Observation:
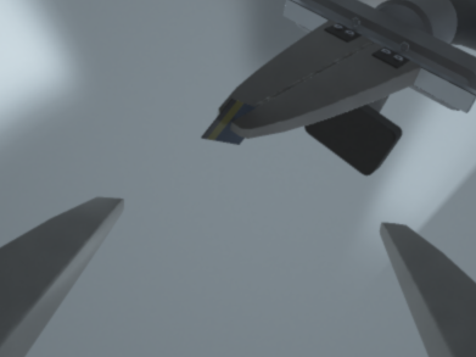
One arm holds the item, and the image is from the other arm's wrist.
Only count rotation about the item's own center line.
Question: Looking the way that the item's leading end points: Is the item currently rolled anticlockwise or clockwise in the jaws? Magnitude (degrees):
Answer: Anticlockwise, 9°
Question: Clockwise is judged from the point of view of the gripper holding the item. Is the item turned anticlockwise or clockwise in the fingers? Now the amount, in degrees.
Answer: Anticlockwise, 9°
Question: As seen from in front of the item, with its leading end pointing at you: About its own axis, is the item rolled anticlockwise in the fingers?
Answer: No
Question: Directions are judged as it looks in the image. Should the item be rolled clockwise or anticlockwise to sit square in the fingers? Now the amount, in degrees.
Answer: Anticlockwise, 9°
